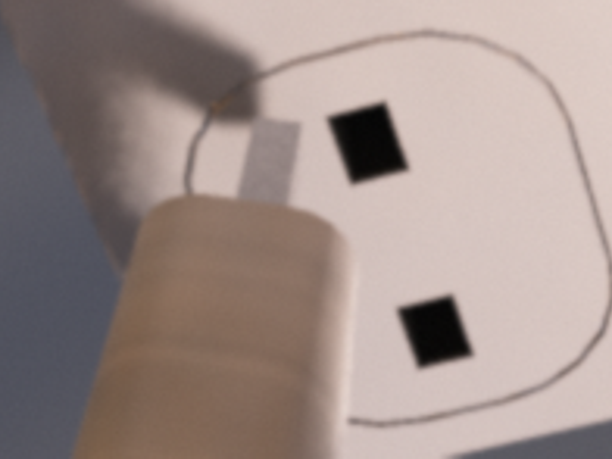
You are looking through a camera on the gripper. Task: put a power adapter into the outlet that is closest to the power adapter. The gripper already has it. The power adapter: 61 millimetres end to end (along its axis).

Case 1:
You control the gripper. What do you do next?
Tilt the power adapter's tail end 11 degrees right and 2 degrees to the near side, pivoting on its tip. Roll it 19 degrees counterclockwise, as seen from its tail end. Move the power adapter 11 mm right and 3 mm to the far side. Then push it straight in.
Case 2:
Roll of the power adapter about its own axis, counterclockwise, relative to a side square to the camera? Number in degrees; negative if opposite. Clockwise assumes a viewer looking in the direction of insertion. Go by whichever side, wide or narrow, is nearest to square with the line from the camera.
6
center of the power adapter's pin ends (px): (273, 243)
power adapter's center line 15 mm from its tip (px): (247, 381)
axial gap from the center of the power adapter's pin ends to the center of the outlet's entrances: 3 mm
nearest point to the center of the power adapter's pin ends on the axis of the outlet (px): (406, 262)
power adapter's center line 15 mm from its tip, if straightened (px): (282, 374)
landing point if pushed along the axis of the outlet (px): (272, 222)
